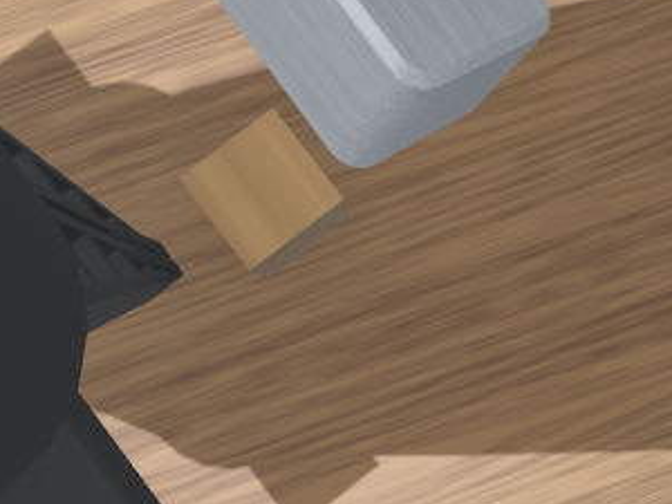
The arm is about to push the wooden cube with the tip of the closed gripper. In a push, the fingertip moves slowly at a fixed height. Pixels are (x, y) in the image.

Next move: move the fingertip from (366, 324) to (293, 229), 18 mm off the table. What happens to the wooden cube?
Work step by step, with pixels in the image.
In the image, it goes mostly up.
The center of mass is at (270, 199). Projected to the push's height, it's at (267, 196).
The push's line passes through the center of mass.
Pushing up, through the center of mass, slides it with almost no turn.
Answer: It slides along with almost no turn.
